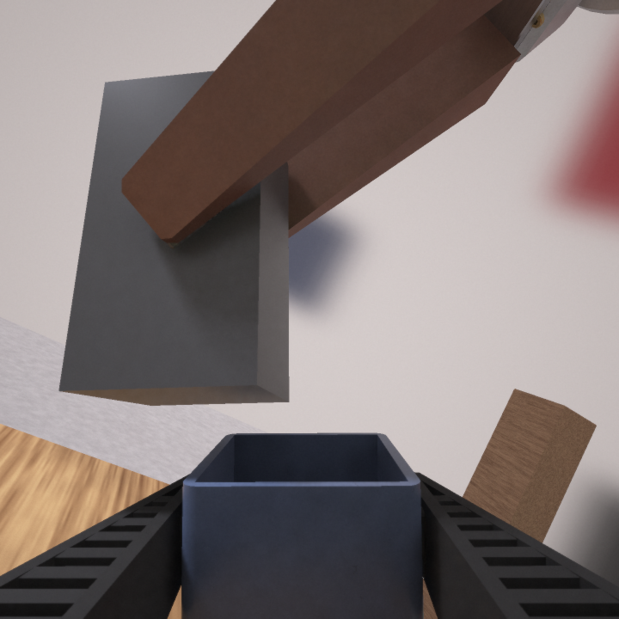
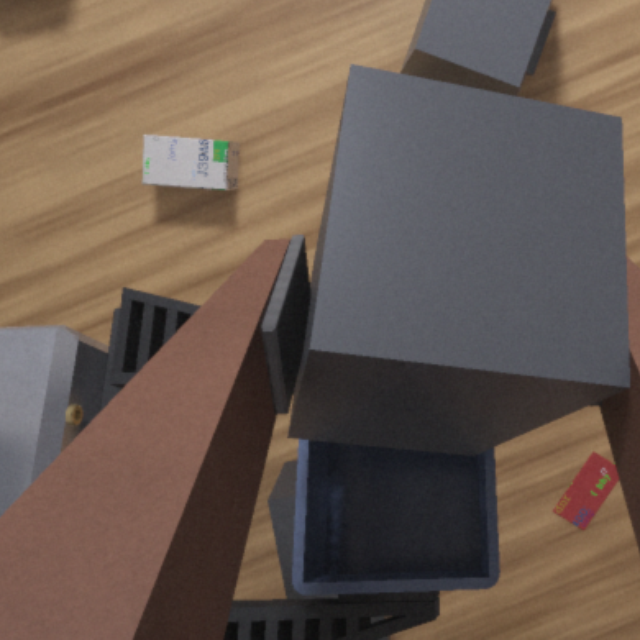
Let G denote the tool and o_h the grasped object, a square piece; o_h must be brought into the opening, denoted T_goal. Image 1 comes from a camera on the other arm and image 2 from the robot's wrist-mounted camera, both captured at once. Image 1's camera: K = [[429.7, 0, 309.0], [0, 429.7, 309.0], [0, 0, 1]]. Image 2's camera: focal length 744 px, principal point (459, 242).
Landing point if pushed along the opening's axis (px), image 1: (192, 454)

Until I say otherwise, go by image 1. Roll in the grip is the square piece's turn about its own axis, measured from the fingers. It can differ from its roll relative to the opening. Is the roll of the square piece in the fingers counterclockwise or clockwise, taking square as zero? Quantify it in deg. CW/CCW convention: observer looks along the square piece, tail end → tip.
5° clockwise
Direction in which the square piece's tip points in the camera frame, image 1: [0.02, 0.96, -0.29]

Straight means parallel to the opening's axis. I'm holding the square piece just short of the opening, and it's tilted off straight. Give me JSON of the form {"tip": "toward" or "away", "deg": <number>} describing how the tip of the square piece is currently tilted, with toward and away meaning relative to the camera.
{"tip": "toward", "deg": 13}

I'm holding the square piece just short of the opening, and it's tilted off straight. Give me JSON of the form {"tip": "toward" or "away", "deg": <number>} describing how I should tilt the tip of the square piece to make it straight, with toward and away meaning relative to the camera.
{"tip": "away", "deg": 13}
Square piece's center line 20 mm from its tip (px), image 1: (198, 315)
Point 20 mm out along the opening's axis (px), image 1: (303, 366)
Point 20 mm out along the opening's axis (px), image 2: (391, 476)
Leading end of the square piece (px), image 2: (392, 355)
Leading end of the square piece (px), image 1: (193, 397)
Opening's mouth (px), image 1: (303, 453)
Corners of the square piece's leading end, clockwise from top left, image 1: (58, 391), (257, 385), (289, 402), (151, 405)

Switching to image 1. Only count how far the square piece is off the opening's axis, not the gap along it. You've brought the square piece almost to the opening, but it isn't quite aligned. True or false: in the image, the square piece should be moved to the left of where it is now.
False
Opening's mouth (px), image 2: (396, 482)
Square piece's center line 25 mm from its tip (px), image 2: (413, 324)
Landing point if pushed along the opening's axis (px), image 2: (395, 367)
